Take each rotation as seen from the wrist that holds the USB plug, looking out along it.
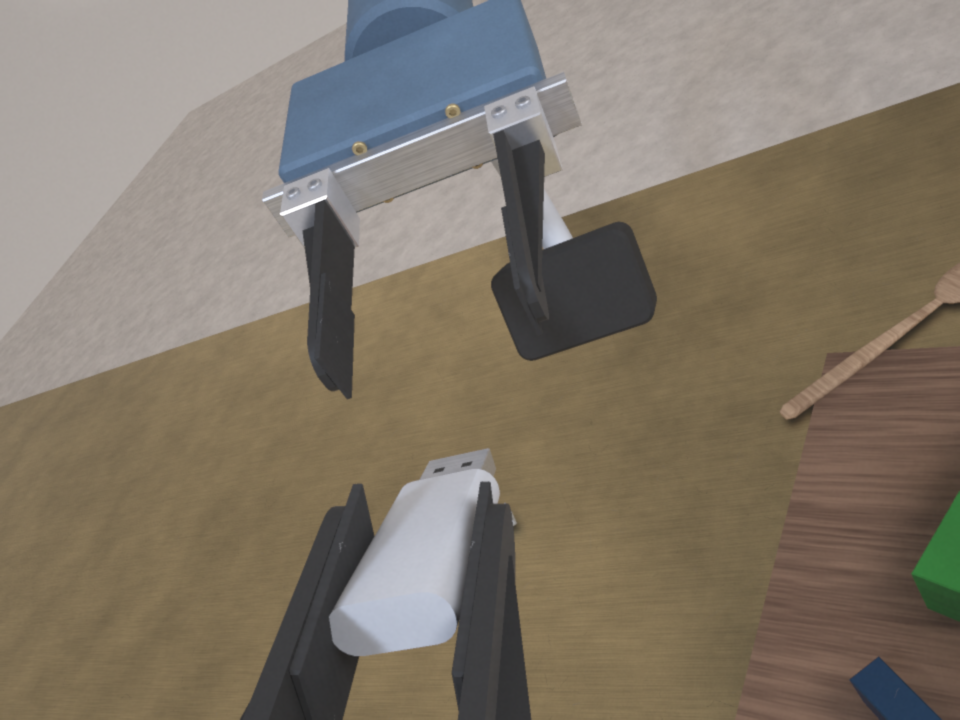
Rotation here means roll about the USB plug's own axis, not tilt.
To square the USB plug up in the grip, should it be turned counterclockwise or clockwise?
Clockwise
